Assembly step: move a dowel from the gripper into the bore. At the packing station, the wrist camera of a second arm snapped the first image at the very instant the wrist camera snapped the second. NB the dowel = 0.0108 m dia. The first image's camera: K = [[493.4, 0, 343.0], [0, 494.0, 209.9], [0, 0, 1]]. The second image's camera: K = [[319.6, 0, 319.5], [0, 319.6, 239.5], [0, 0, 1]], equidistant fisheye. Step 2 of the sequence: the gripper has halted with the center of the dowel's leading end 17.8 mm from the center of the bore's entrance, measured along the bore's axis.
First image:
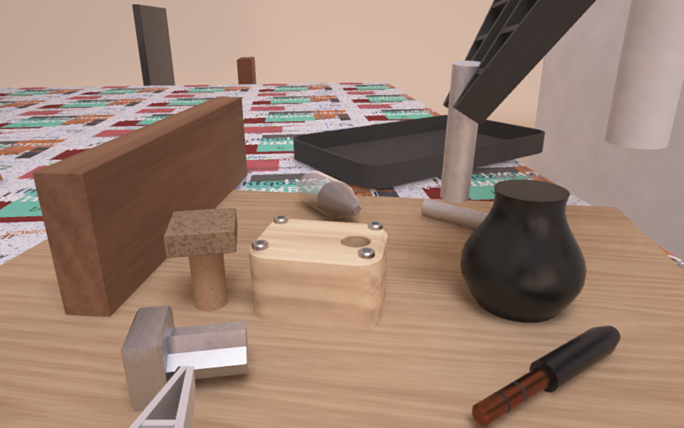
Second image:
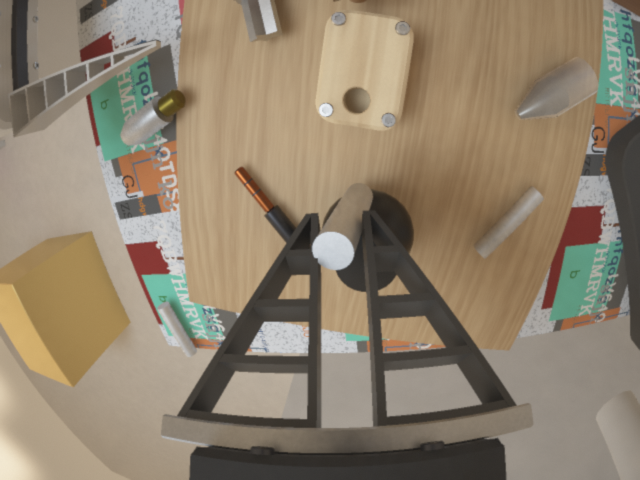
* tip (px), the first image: (454,196)
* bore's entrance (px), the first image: (355,240)
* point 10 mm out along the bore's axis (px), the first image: (355,216)
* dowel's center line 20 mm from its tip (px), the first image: (459,146)
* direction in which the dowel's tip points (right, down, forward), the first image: [0.00, 0.90, 0.45]
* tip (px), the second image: (359,196)
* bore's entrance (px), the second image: (356,100)
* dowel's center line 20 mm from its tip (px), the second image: (351,213)
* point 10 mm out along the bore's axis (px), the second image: (355,100)
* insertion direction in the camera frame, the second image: [0.15, -0.41, 0.90]
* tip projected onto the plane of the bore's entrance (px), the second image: (360,184)
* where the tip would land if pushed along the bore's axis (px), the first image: (451,239)

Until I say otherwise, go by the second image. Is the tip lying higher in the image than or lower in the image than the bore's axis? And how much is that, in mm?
37.5 mm lower

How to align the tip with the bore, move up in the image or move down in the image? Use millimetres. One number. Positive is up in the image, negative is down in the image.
37.5

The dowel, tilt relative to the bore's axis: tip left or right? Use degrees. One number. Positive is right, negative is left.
6

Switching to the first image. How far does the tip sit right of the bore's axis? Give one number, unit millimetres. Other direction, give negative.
37.2
